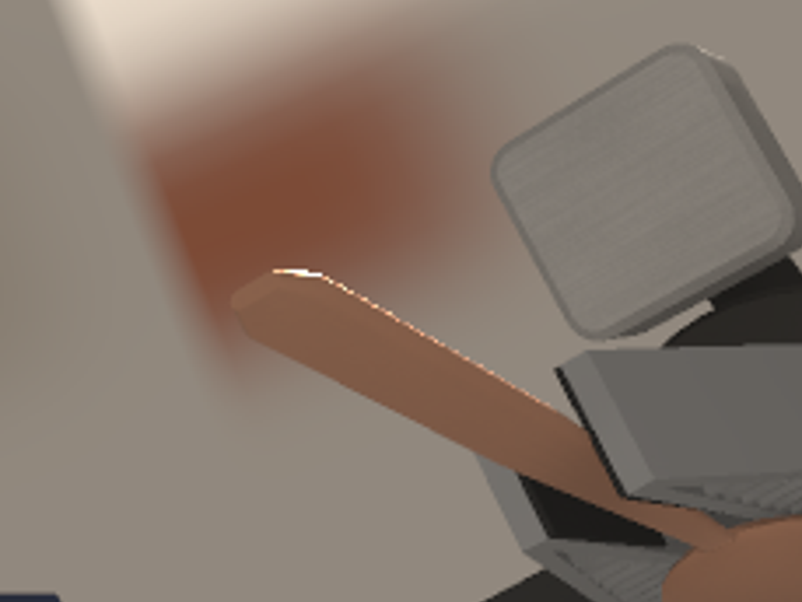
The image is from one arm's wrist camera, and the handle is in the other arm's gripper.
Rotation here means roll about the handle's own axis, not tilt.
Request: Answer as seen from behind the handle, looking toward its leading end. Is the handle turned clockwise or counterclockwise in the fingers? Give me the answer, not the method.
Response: Counterclockwise

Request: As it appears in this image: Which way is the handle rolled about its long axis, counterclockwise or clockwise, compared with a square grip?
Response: Clockwise
